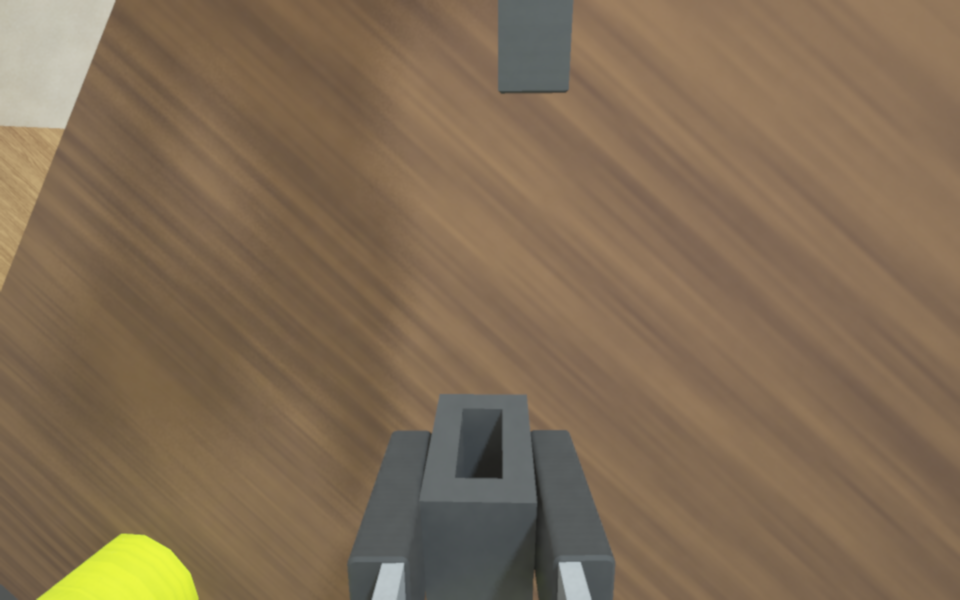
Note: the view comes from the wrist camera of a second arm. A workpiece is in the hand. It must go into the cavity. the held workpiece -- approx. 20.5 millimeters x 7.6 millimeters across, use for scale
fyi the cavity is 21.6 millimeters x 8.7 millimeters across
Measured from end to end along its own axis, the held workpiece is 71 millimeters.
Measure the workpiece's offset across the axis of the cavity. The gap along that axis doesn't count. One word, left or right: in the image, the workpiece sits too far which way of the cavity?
right

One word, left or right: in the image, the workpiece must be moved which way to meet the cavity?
left

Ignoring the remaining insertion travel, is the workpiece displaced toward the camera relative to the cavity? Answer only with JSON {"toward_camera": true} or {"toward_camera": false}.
{"toward_camera": true}
